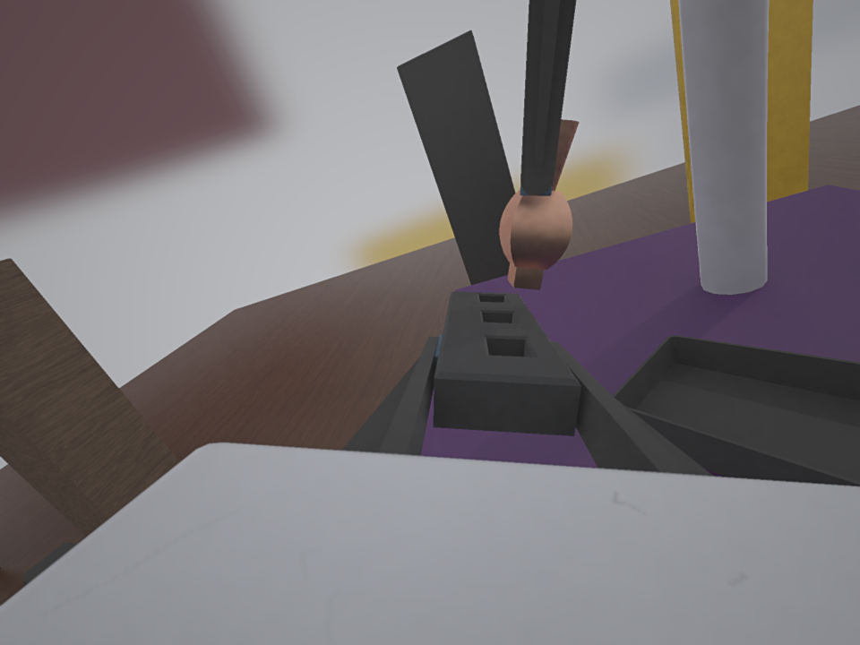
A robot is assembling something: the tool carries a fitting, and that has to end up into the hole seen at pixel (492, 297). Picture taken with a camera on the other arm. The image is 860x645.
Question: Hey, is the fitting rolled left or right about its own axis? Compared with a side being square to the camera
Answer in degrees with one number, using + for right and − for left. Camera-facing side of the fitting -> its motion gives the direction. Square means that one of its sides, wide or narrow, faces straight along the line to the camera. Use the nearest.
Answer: +12
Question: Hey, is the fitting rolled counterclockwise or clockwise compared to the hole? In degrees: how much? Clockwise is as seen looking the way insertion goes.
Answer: counterclockwise, 3°
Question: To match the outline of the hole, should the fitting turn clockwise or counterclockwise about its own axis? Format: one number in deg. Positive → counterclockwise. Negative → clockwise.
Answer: -3
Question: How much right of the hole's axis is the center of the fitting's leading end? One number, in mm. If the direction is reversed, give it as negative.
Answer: +14
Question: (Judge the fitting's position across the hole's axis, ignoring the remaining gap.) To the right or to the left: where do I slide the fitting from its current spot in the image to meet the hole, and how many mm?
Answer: To the left, 14 mm
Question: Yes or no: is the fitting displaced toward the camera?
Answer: Yes
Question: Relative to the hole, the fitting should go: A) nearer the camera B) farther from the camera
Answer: B
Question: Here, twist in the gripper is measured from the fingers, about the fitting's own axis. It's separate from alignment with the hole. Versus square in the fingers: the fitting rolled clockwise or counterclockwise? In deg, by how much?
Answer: counterclockwise, 12°
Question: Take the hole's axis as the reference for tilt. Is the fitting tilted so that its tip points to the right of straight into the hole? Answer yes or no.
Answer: no
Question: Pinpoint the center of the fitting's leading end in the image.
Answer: [523, 285]
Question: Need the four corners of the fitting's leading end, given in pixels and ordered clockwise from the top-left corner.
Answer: [508, 280], [531, 282], [539, 290], [513, 287]
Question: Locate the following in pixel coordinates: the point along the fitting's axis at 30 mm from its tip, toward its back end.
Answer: [534, 218]
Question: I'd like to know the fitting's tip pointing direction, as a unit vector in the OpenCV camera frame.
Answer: [-0.09, 0.95, 0.30]
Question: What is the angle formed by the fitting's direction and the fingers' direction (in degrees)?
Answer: 5°
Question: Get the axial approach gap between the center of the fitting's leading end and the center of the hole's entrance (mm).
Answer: 12 mm
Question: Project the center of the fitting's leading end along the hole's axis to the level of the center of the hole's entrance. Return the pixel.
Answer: [520, 311]
